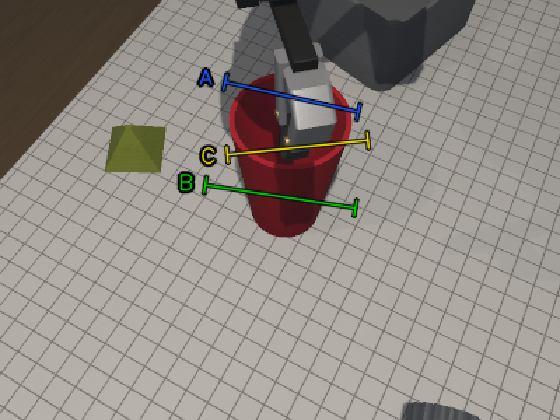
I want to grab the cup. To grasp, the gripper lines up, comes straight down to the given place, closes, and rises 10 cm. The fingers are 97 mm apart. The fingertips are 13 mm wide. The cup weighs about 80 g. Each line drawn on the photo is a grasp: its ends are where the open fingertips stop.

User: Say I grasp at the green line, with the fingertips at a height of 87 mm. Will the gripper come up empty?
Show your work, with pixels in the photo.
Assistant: Open fingertips: (205, 185) and (355, 208)
Way in: clear.
The fingers overlap it by 28 mm from their tips.
They meet a corner or a slope.
That's too steep for friction to hold.
Answer: Yes.
